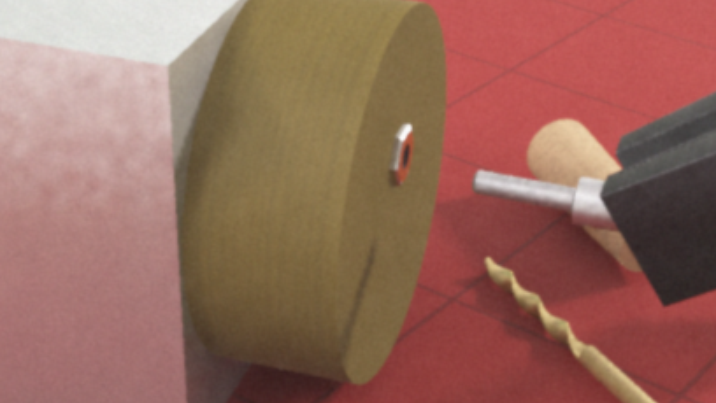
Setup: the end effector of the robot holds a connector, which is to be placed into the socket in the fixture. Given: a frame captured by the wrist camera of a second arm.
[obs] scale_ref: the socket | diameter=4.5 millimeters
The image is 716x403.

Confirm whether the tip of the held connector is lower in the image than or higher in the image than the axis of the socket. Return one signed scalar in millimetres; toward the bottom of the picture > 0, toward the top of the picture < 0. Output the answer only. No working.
+2.2
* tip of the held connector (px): (474, 181)
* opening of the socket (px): (405, 156)
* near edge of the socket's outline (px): (402, 155)
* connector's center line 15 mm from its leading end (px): (559, 197)
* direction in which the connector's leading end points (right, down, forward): [-0.96, -0.20, 0.19]
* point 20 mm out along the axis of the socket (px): (519, 176)
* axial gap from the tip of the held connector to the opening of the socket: 12.3 mm
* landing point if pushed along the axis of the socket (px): (405, 169)
